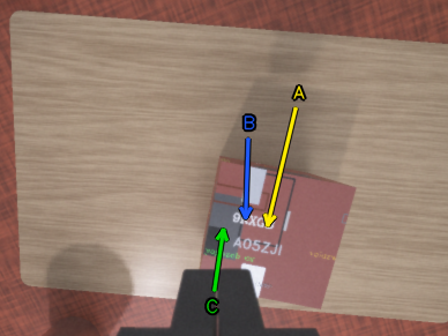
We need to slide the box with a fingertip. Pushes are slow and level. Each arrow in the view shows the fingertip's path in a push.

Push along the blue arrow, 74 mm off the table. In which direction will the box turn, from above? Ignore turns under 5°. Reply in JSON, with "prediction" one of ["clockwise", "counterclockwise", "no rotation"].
{"prediction": "counterclockwise"}
